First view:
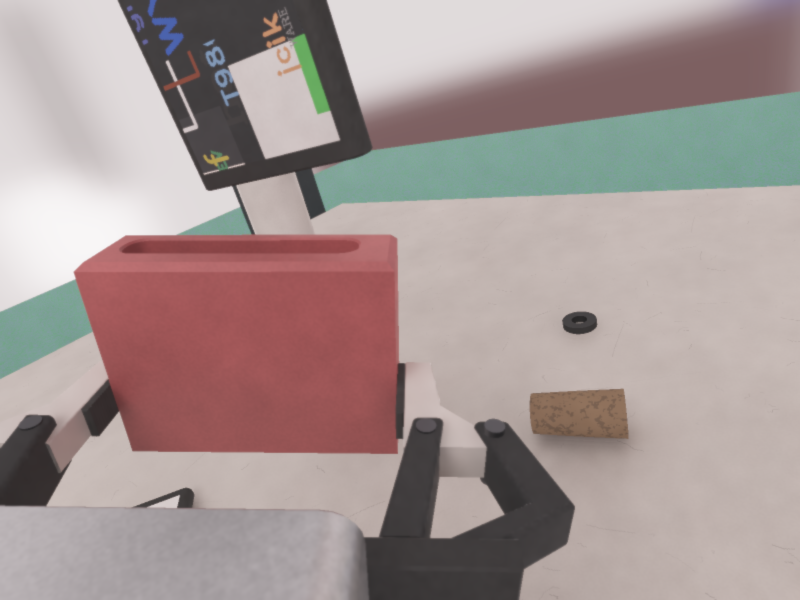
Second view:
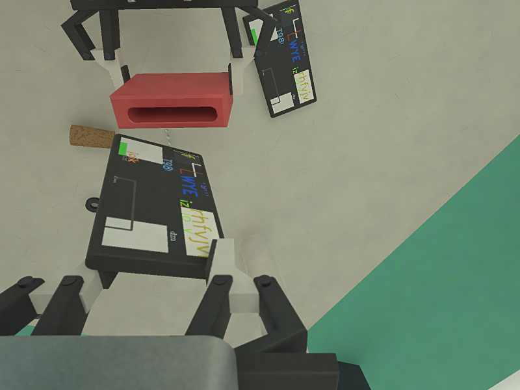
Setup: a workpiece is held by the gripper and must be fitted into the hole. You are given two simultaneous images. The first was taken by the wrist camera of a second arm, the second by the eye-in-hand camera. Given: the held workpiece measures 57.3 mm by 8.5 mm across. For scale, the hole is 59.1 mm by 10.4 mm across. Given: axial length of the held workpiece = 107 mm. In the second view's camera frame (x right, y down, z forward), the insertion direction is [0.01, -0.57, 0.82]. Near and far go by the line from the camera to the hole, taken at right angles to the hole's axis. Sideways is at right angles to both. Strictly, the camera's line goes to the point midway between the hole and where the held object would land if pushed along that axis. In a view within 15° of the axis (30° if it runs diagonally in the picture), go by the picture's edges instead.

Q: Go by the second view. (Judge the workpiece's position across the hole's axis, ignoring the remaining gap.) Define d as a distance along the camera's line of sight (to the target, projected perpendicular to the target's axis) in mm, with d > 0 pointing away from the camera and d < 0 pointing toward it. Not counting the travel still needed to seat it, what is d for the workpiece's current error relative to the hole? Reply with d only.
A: 19.3
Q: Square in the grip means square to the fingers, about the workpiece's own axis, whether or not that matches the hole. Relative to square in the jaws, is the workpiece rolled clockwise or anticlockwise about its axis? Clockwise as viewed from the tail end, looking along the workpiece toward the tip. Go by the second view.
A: Clockwise
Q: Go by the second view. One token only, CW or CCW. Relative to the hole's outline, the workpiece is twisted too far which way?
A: CW
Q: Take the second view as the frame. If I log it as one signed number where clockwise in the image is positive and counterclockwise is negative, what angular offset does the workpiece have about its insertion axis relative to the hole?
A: 25°
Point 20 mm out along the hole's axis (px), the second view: [164, 127]
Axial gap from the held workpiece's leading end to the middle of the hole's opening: 14.1 mm
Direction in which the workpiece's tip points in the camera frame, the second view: [-0.27, -0.55, 0.79]
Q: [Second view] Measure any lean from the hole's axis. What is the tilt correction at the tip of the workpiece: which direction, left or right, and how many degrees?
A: Right, 13°
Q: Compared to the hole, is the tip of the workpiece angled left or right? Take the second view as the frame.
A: Left.
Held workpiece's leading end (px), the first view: [282, 172]
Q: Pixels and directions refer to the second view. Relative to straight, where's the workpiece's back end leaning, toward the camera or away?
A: It's leaning toward the camera.
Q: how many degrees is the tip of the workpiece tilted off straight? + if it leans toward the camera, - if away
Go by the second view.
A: -10°
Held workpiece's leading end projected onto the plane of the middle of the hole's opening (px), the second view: [165, 140]
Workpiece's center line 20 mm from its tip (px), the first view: [252, 96]
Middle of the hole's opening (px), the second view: [172, 115]
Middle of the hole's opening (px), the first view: [241, 245]
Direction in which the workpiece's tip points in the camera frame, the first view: [0.29, 0.86, 0.42]
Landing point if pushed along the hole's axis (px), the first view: [288, 222]
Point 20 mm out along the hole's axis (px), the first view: [227, 164]
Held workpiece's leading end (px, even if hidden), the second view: [160, 149]
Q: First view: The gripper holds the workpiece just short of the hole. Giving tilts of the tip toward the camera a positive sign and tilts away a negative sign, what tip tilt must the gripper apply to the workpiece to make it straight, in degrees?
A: -5°
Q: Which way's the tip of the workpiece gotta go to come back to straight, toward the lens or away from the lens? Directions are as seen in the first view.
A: Away
